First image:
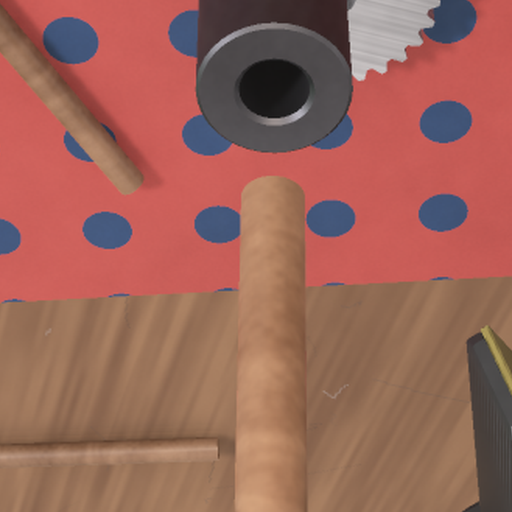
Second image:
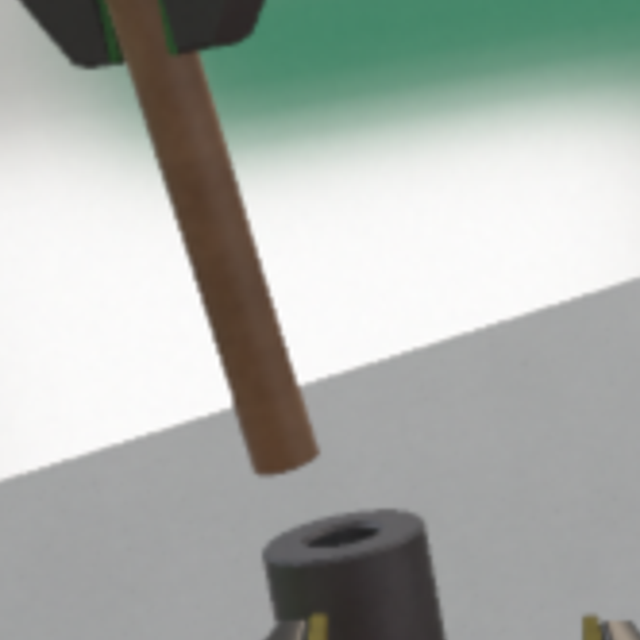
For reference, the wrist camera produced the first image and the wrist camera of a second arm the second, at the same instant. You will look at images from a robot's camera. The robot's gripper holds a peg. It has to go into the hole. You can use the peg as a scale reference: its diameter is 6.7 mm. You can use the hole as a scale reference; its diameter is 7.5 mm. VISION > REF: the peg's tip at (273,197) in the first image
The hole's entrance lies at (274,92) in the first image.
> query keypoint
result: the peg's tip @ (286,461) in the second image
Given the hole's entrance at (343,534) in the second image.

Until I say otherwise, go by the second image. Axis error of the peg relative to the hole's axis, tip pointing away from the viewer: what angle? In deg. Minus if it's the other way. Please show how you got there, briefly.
If it were straight, the peg would be seen about 77° from end-on
It's seen about 72° from end-on
Its tail end leans 77 - 72 = 5° toward the viewer, so its tip points away from the viewer
Final answer: 5
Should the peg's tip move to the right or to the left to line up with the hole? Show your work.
Tip at (286,461), hole at (343,534)
Gap along the axis ≈ 9.4 mm
Pushed straight in, it lands at (304,554)
Its miss has a component of 42.1 px to the left
Scale that way ≈ 10.19 px/mm
Offset = 42.1 / 10.19 = 4.1 mm
Final answer: right
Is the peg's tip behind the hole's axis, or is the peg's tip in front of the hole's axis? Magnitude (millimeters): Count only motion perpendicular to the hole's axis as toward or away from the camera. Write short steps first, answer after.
The second image: tip at (286,461), hole at (343,534)
The first image: tip at (273,197), hole at (274,92)
Let g be the gap along the axis, d the offset away from the second image's camera, and s the offset to the right in the second image
s ≈ -4.1 mm
In the second image it looks 7.9 mm out along the axis: 0.97 g + 0.26 d = 7.9
In the first image it looks 10.6 mm out along the axis: 0.6 g - 0.63 d - 0.5 s = 10.6
Solving: g = 9.4 mm, d = -4.6 mm
Final answer: in front, 4.6 mm
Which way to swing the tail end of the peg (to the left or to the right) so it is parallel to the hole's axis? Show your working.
Tip at (286,461)
30 mm back along its center line: (196,167)
If it were straight, that would be at (228,156)
The difference has a component of 33.4 px to the left
At about 10.74 px/mm, that's 33.4 / 10.74 = 3.1 mm
Its tail end leans asin(3.1 / 30) = 6° that way, so its tip points to the right
Final answer: right
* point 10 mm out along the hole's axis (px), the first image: (275,153)
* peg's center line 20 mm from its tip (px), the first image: (271,354)
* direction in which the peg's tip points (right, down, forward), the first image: [0.00, -0.85, 0.52]
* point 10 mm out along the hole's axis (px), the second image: (325,437)
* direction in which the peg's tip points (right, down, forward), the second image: [0.26, 0.94, 0.24]
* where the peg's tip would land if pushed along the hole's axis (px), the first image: (272,140)
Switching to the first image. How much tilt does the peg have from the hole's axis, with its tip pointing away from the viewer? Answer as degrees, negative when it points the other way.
-8
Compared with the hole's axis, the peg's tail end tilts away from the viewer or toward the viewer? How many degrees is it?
away, 8 degrees
